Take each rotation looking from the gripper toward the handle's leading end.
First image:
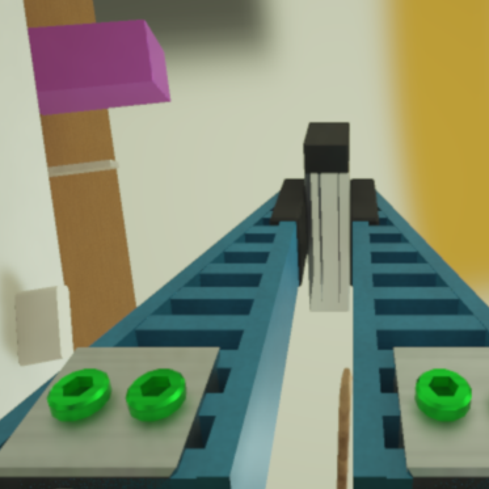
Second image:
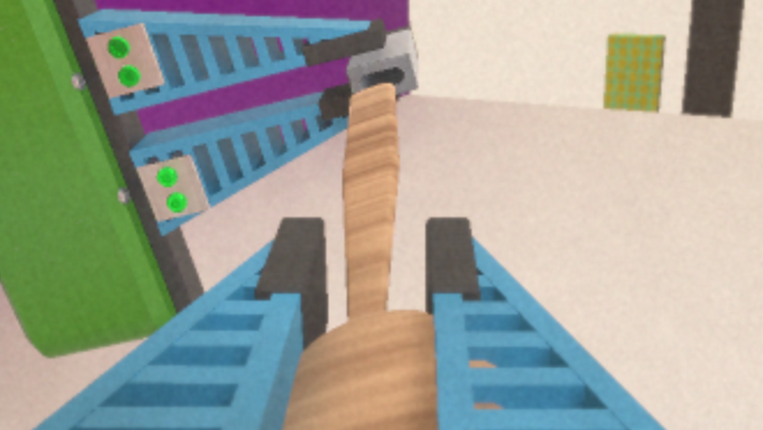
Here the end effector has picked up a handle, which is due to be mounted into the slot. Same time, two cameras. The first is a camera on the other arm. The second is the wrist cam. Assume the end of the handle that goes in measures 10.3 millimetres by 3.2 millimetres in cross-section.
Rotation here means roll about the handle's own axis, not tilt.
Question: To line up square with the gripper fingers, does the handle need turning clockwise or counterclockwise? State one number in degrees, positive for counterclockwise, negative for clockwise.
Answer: -18

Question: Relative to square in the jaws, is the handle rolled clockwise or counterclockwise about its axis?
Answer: Counterclockwise
